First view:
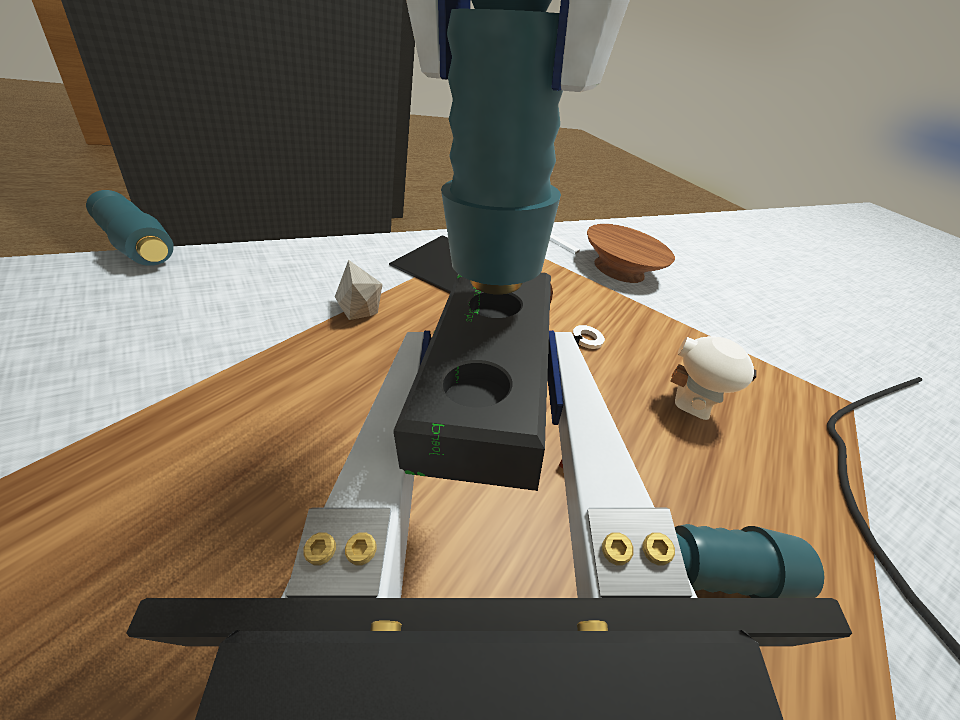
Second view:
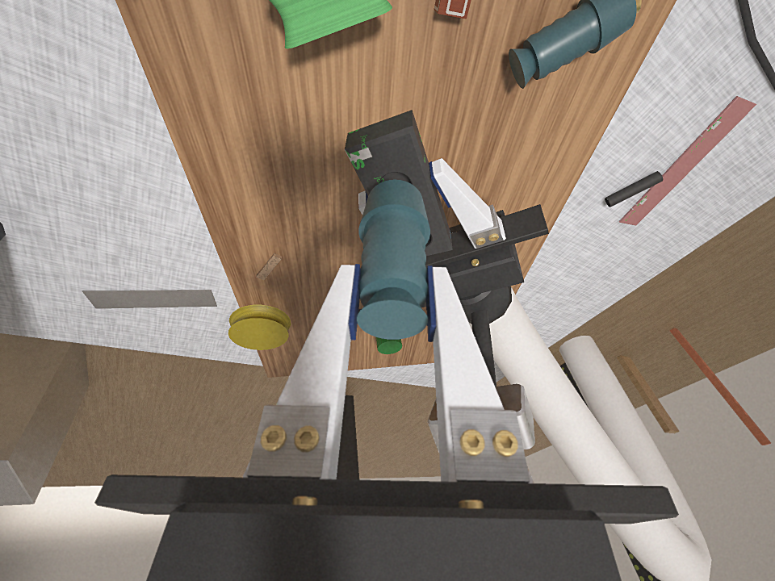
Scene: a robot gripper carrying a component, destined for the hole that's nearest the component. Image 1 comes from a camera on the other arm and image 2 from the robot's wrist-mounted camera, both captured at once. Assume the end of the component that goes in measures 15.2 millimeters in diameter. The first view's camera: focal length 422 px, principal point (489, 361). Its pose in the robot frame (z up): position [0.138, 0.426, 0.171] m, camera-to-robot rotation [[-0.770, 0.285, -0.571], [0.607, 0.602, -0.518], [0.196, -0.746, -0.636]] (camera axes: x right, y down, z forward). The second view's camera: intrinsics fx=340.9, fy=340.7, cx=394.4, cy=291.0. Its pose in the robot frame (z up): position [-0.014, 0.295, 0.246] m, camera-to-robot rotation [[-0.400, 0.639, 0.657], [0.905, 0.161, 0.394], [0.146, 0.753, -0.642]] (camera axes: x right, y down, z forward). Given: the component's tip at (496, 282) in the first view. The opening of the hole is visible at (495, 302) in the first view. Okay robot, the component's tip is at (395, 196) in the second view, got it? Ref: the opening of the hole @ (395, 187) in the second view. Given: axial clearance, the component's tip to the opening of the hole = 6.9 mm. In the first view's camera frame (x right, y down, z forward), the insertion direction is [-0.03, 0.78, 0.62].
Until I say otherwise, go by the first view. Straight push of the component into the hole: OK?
Yes. It's lined up and straight, so guide it straight in.

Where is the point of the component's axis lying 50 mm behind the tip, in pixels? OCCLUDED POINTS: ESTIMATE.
(507, 71)

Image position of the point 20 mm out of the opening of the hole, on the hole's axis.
(498, 237)

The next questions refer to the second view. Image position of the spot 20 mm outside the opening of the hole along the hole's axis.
(394, 214)

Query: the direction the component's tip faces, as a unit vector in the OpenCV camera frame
[0.02, -0.79, 0.62]

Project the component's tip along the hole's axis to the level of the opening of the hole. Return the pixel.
(395, 187)

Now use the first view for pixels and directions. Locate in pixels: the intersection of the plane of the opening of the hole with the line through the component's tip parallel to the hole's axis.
(495, 302)
